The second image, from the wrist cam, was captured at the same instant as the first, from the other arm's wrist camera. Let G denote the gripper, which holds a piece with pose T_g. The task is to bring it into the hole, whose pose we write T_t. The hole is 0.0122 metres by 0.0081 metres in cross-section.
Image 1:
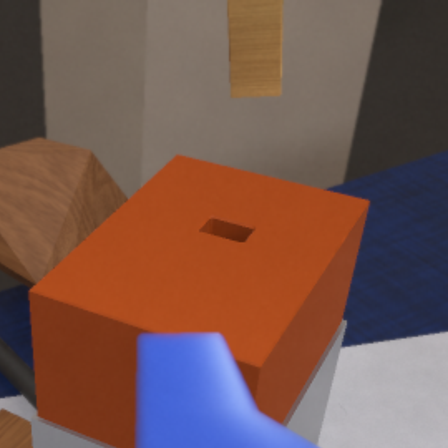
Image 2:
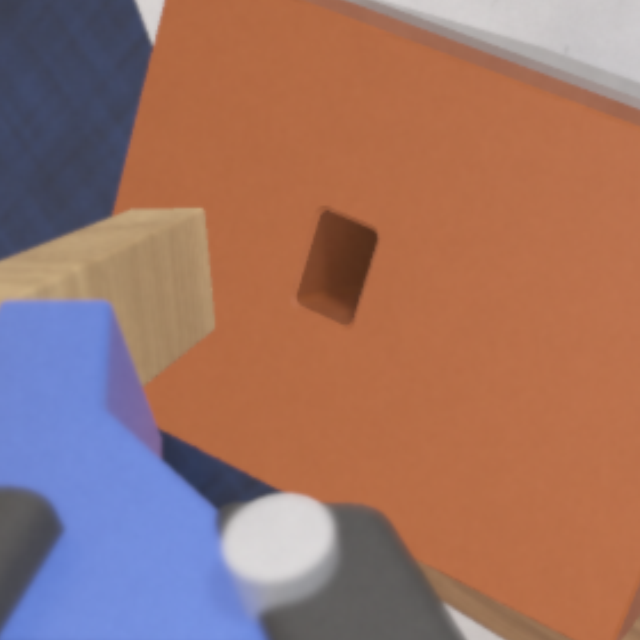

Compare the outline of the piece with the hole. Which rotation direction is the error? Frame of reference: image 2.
Counterclockwise
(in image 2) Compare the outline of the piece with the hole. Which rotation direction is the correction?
Clockwise
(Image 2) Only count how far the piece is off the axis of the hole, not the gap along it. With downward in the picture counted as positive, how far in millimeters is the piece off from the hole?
-2 mm
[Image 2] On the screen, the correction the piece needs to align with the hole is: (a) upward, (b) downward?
(b) downward
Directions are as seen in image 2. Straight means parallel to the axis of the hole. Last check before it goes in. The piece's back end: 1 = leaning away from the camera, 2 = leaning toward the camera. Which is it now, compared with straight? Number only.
2
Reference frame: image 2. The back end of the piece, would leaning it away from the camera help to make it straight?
Yes
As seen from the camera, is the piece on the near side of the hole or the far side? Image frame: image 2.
near
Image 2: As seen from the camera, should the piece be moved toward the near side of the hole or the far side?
far
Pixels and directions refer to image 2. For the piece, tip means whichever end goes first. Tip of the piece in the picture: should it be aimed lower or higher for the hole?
lower
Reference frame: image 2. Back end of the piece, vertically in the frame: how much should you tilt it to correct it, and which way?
9°, up
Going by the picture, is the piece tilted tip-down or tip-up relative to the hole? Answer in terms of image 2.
tip-up
